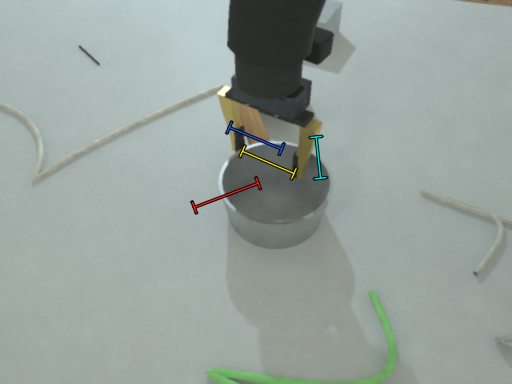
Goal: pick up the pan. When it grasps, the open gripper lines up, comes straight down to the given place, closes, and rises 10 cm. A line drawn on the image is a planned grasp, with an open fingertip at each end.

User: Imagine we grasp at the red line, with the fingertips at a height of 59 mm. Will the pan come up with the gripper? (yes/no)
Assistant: no
